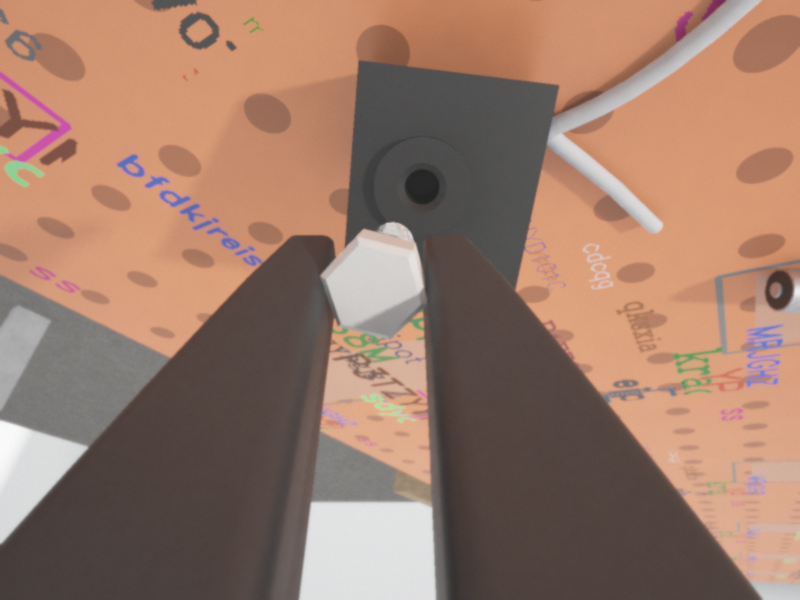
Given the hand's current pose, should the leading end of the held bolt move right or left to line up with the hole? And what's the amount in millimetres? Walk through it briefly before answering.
Tip at (392, 242), hole at (422, 188)
Gap along the axis ≈ 36.2 mm
Pushed straight in, it lands at (399, 208)
Its miss has a component of 22.5 px left
Scale that way ≈ 3.87 px/mm
Offset = 22.5 / 3.87 = 5.8 mm
=> 5.8 mm right
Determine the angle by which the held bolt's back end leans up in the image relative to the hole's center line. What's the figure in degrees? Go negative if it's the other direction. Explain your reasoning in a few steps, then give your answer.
Tip at (392, 242)
30 mm back along its center line: (374, 288)
If it were straight, that would be at (382, 298)
The difference has a component of 10.2 px up in the image
At about 7.18 px/mm, that's 10.2 / 7.18 = 1.4 mm
Its back end leans asin(1.4 / 30) = 3° that way, so its tip points down in the image
=> 3
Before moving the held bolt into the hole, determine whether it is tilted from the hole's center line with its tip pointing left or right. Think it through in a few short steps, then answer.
Tip at (392, 242)
30 mm back along its center line: (374, 288)
If it were straight, that would be at (382, 298)
The difference has a component of 7.0 px left
At about 7.64 px/mm, that's 7.0 / 7.64 = 0.9 mm
Its back end leans asin(0.9 / 30) = 2° that way, so its tip points right
=> right
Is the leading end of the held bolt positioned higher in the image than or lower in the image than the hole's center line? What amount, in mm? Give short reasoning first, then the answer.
Tip at (392, 242), hole at (422, 188)
Gap along the axis ≈ 36.2 mm
Pushed straight in, it lands at (399, 208)
Its miss has a component of 20.2 px down in the image
Scale that way ≈ 3.91 px/mm
Offset = 20.2 / 3.91 = 5.2 mm
=> 5.2 mm lower
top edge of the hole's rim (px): (422, 169)
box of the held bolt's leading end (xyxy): [372, 222, 412, 262]
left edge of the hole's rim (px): (404, 188)
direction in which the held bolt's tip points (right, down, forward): [0.06, -0.31, 0.95]
